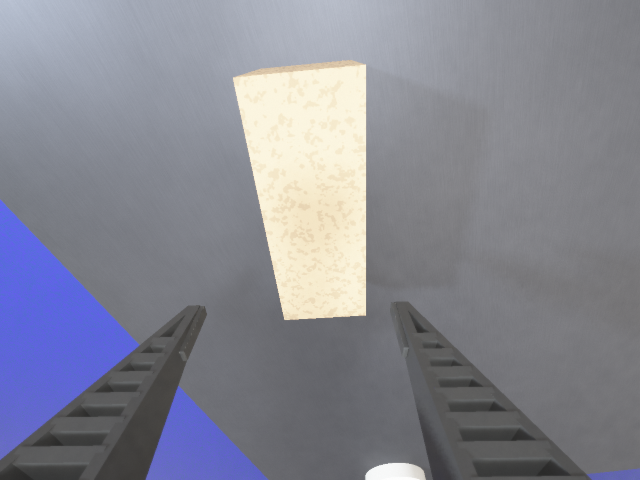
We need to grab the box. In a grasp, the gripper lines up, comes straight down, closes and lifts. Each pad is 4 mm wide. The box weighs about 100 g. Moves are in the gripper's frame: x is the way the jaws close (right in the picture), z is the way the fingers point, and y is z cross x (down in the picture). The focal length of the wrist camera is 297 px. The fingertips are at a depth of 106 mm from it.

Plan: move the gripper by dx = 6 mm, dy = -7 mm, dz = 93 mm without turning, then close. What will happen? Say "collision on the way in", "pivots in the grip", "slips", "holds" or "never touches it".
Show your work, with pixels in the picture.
Open fingertips: (262, 189) and (370, 186)
Their height above the table: 21 mm
Way in: clear.
The fingers overlap it by 42 mm from their tips.
Width at the pads: 50 mm
Once gripped, the pads press on it head-on.
Weight: about 100 g
Center of mass: (315, 197), 2 mm horizontally from the middle of where it's gripped
The pads can hold that.
Answer: holds

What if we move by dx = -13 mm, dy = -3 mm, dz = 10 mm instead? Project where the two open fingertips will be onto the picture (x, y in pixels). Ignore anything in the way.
(178, 285) and (351, 281)

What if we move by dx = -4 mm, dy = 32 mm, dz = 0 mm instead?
(214, 364) and (372, 362)

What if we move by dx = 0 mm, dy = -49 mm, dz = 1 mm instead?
(165, 177) and (408, 171)

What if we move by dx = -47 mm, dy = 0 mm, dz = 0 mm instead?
(76, 312) and (257, 308)

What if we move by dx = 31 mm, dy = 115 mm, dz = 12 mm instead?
(308, 430) and (418, 429)

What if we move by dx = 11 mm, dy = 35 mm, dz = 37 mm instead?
(266, 304) and (391, 302)

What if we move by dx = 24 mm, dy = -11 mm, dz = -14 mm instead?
(261, 316) and (483, 312)

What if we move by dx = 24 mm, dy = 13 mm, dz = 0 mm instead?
(277, 331) and (451, 328)
